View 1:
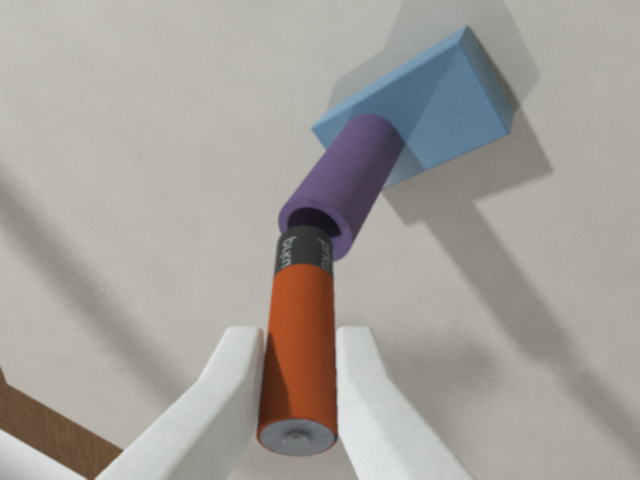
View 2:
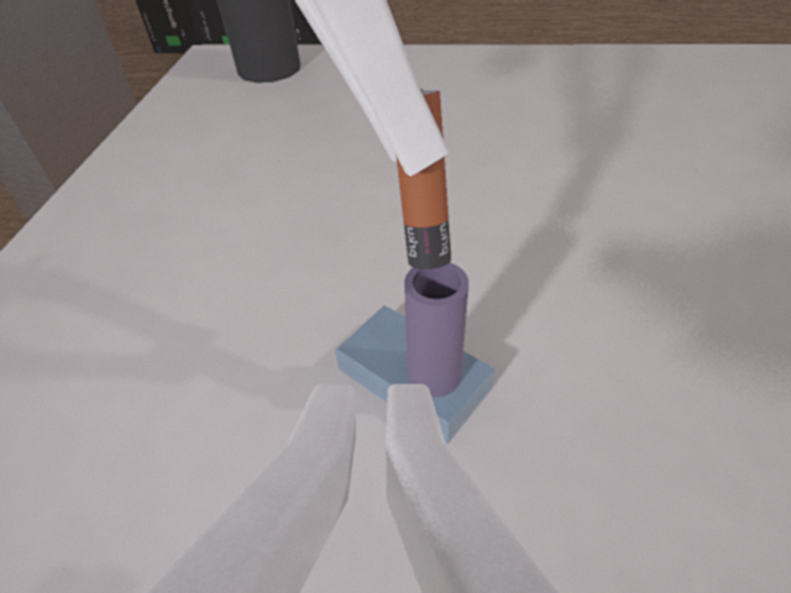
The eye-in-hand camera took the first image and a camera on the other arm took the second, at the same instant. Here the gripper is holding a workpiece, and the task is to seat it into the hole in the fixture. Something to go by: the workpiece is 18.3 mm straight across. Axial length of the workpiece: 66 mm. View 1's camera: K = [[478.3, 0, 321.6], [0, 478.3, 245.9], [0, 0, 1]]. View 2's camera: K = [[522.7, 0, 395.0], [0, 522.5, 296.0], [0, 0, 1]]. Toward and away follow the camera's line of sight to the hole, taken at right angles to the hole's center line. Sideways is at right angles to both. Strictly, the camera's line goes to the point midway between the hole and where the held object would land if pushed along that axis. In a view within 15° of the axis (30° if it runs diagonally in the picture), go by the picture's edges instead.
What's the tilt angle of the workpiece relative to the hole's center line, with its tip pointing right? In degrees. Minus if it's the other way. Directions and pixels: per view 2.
5
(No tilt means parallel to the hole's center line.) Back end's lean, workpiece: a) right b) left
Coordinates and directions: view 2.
b
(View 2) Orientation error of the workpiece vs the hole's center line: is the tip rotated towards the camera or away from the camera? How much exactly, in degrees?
towards, 21 degrees
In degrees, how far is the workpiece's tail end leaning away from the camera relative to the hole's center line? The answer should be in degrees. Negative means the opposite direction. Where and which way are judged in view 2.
21
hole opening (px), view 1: (314, 231)
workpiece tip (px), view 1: (304, 246)
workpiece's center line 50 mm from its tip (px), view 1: (299, 380)
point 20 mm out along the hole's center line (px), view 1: (290, 268)
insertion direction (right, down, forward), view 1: [0.36, -0.60, 0.71]
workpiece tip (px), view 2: (429, 261)
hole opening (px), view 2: (436, 282)
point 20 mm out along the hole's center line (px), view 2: (437, 246)
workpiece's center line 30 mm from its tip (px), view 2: (423, 189)
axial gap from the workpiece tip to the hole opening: 11.3 mm
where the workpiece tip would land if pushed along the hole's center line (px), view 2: (429, 280)
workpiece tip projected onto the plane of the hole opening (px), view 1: (317, 226)
